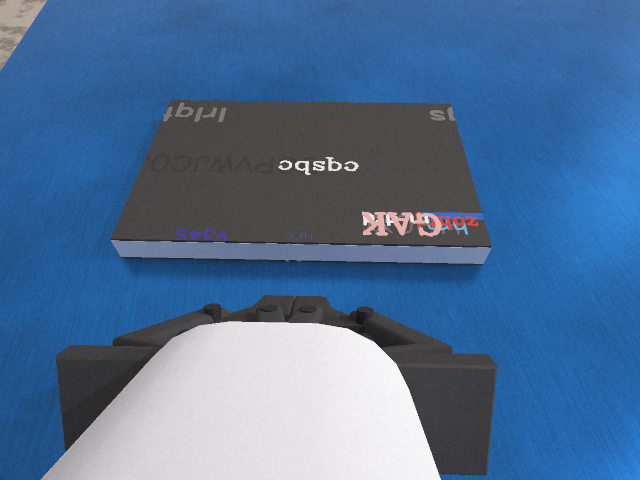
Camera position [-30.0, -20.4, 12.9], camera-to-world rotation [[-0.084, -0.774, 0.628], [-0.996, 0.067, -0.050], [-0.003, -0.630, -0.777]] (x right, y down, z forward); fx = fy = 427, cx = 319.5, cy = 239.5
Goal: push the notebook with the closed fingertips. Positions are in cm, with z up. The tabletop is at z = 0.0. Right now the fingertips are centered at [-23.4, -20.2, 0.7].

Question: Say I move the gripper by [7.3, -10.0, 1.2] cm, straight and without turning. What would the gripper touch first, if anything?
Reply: The notebook
